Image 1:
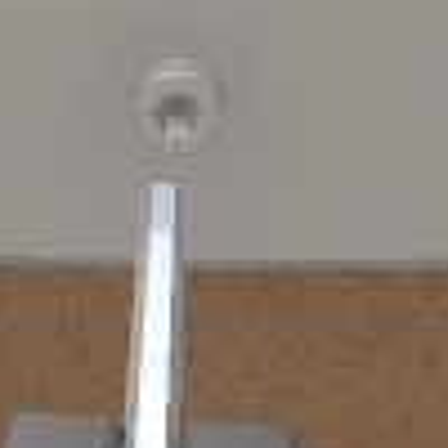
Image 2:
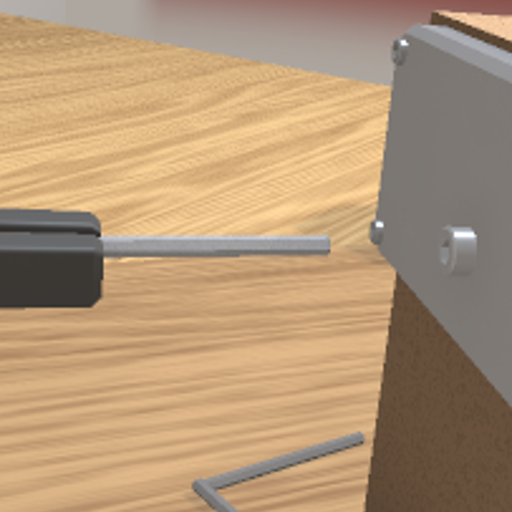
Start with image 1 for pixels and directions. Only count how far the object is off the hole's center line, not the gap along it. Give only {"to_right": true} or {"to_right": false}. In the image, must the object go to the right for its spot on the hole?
{"to_right": true}
